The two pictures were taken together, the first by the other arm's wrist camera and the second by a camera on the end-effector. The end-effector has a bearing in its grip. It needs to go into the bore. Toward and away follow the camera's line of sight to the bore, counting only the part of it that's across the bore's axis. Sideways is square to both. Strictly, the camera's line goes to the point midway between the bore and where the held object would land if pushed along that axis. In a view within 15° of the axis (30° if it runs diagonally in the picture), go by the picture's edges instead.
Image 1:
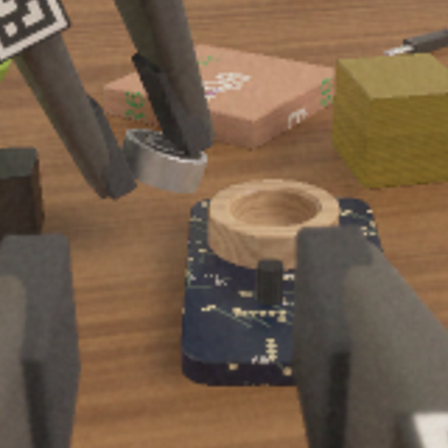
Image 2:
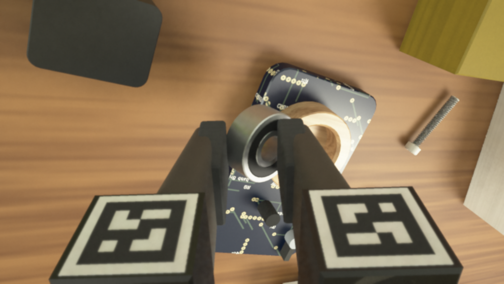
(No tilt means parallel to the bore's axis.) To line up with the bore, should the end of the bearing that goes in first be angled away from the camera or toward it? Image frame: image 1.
away

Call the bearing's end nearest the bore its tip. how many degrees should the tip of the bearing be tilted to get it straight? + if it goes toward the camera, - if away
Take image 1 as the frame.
-8°

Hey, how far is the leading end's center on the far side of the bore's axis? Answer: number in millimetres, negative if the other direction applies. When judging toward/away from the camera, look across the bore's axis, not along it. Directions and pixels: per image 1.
4

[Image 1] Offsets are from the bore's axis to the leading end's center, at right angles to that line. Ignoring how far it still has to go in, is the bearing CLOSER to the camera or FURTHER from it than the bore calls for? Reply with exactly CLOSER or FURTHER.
FURTHER
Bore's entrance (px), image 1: (273, 205)
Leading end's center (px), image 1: (157, 175)
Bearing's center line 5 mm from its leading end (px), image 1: (163, 156)
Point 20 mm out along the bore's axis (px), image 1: (274, 128)
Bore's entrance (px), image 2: (311, 154)
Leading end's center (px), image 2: (252, 138)
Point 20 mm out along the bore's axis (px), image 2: (342, 187)
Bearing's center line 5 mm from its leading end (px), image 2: (263, 144)
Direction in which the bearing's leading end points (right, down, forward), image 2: [-0.67, -0.38, 0.64]
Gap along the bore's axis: 7 mm
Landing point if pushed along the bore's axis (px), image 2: (244, 128)
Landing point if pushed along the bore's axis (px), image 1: (158, 200)

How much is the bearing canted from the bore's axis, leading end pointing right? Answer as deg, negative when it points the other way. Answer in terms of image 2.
-17

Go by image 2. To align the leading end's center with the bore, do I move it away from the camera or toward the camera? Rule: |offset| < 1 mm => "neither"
Away

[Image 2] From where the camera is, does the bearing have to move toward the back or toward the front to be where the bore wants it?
back

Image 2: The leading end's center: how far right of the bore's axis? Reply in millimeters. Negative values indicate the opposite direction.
-11
